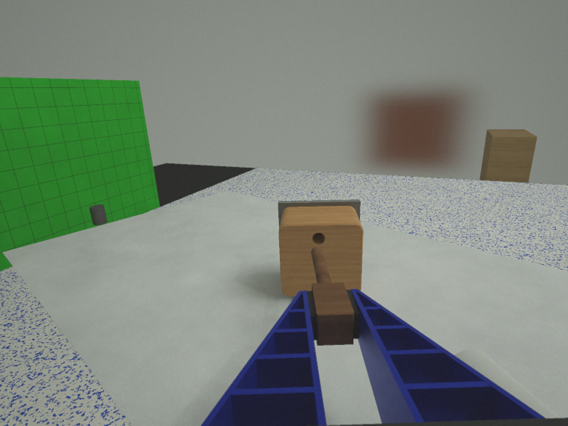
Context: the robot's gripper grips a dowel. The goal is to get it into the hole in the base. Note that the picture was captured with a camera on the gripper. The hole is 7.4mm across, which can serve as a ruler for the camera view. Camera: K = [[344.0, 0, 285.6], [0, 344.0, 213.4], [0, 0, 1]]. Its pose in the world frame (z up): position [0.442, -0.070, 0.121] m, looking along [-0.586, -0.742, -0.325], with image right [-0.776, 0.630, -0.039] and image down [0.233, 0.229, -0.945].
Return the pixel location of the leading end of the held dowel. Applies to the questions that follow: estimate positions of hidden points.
[316, 251]
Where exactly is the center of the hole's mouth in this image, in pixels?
[318, 238]
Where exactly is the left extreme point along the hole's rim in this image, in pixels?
[312, 238]
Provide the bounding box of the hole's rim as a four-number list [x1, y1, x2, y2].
[312, 232, 324, 244]
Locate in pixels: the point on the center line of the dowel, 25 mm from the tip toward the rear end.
[321, 270]
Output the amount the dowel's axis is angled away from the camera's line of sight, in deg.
22
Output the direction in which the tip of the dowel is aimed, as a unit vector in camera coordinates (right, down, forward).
[0.00, -0.26, 0.97]
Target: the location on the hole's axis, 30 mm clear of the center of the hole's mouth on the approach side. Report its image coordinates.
[320, 262]
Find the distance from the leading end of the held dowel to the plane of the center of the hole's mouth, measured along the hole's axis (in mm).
11.2
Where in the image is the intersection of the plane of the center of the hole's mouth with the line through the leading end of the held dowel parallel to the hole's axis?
[316, 243]
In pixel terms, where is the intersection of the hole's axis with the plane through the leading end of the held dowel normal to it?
[319, 246]
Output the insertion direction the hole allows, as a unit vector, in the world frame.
[-0.68, -0.74, 0.00]
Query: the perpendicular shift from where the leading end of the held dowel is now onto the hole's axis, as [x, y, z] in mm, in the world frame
[-1.1, 1.0, 2.9]
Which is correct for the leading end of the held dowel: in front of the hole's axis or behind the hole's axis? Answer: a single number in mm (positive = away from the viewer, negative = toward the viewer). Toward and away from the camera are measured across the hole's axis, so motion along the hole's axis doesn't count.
+2.9
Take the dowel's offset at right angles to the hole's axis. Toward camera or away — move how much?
2.9 mm toward the camera.
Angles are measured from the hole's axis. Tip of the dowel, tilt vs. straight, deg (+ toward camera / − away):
-4°
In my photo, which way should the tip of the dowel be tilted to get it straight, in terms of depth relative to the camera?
Toward the camera
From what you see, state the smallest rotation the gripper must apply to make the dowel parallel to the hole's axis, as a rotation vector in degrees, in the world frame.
[-3, 3, -4]
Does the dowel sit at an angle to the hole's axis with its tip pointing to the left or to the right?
left
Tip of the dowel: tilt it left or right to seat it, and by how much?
Right by 4°
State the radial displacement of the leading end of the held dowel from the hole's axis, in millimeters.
3.3
